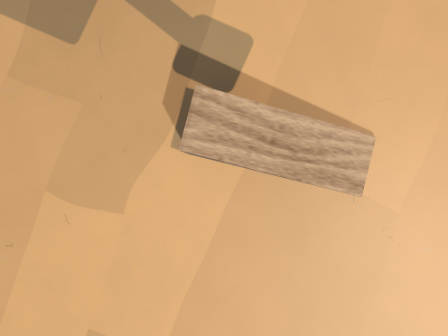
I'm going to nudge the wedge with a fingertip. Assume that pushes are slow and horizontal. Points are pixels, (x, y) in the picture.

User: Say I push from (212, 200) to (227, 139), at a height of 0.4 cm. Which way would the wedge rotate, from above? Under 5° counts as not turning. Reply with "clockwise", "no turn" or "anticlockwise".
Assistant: clockwise
